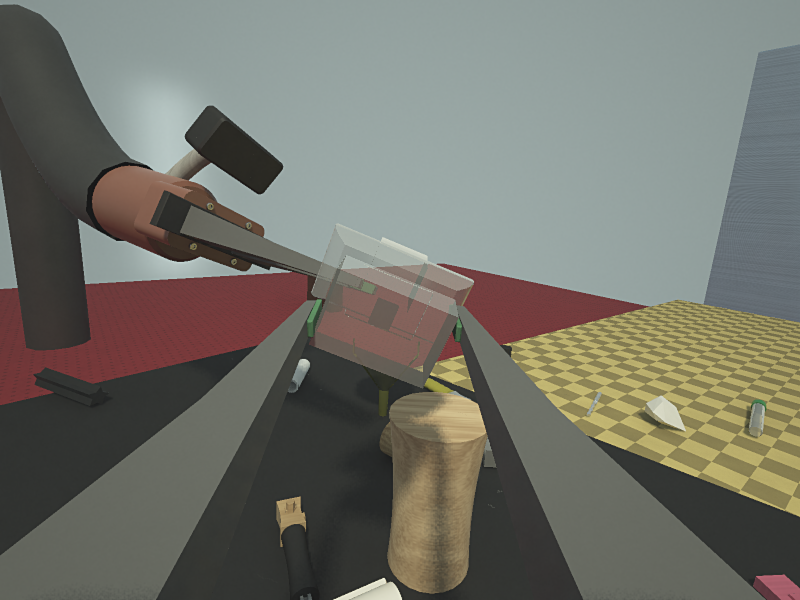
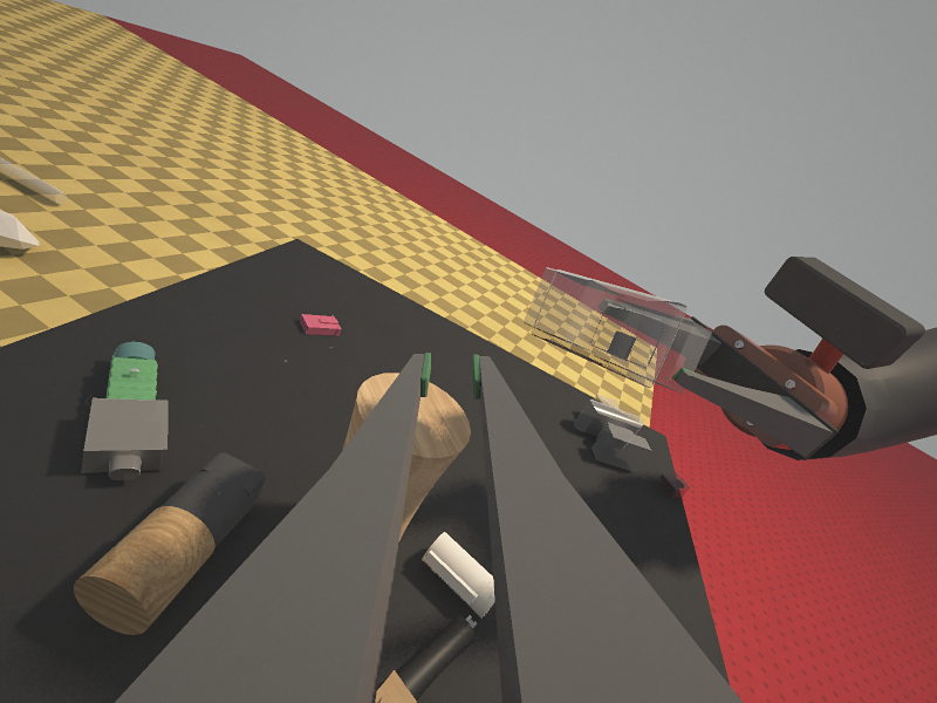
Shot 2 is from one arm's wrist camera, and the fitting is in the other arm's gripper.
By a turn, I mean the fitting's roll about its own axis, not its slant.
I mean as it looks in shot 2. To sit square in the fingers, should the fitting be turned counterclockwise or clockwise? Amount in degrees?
clockwise, 19.8°
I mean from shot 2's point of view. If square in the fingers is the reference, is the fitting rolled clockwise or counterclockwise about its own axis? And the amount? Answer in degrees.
counterclockwise, 19.8°
